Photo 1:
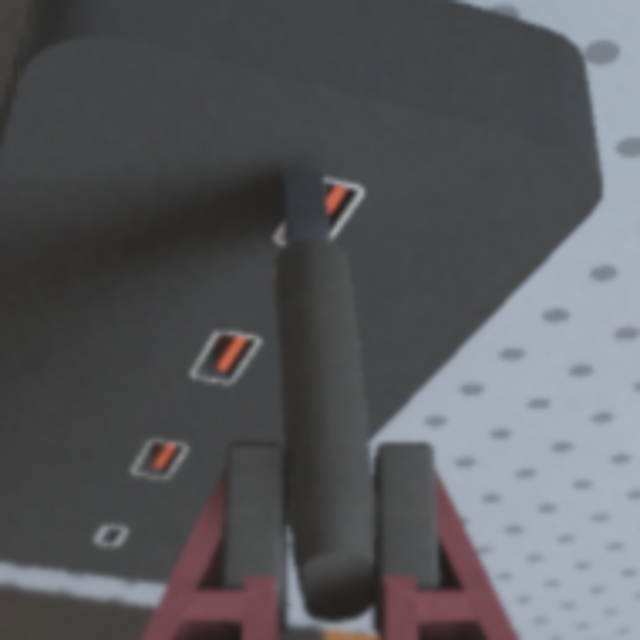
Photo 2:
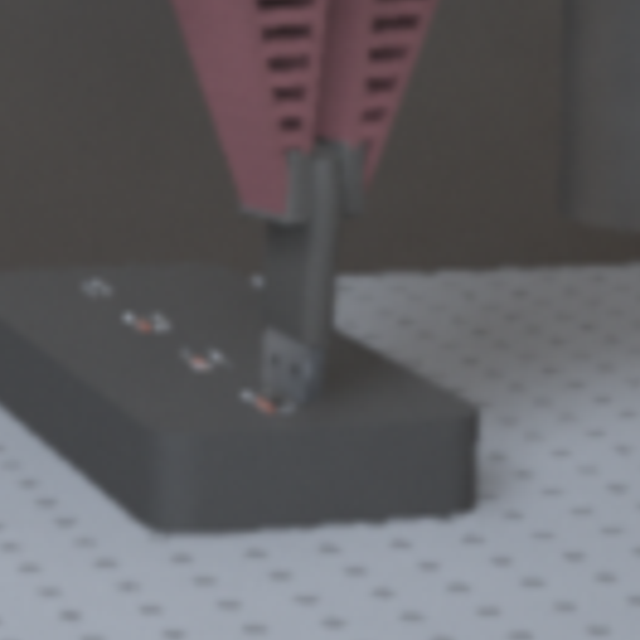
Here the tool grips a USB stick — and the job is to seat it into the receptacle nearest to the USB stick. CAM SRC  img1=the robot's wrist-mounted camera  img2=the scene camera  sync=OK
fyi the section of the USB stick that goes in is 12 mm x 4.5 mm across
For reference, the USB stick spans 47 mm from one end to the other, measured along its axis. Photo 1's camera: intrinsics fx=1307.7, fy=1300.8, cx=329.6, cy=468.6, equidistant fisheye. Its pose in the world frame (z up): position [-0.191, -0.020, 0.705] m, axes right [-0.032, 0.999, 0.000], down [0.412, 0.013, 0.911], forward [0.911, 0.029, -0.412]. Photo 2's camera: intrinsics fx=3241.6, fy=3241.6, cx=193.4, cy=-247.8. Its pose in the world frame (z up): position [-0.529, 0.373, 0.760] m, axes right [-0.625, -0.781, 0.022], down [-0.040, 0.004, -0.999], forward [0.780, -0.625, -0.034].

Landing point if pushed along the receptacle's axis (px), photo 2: (290, 404)
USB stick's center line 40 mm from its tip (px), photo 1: (331, 518)
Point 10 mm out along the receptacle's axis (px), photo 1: (317, 289)
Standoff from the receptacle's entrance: 2.3 mm

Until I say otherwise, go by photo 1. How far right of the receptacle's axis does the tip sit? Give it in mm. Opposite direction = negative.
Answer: -1.6

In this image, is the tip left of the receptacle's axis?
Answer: Yes

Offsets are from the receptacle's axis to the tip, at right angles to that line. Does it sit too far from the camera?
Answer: No.

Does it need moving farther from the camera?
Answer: Yes.
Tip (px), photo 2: (291, 391)
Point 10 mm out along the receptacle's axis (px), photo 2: (270, 347)

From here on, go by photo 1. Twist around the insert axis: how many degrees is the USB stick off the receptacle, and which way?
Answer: 21°, counterclockwise

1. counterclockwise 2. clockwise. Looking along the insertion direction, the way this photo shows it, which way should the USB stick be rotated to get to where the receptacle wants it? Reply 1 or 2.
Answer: 2
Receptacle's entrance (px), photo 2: (269, 400)
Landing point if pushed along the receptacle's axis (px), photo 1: (304, 192)
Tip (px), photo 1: (304, 209)
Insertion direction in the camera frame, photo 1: [0.00, -0.91, 0.41]
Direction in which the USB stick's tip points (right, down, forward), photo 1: [-0.07, -0.83, 0.55]
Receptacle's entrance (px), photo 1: (318, 215)

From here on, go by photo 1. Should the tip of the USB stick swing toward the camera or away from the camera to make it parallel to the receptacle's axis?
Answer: Toward

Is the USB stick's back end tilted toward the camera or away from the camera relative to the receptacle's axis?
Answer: Toward
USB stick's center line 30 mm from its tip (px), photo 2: (303, 239)
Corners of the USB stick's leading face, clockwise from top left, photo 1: (281, 171), (324, 169), (325, 245), (285, 247)

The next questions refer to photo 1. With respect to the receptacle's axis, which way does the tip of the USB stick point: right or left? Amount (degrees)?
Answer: Left, 4 degrees

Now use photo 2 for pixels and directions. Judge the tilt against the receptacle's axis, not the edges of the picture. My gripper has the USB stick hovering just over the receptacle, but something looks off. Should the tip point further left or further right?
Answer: Further right.

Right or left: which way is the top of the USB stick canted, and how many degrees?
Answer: Right, 3 degrees
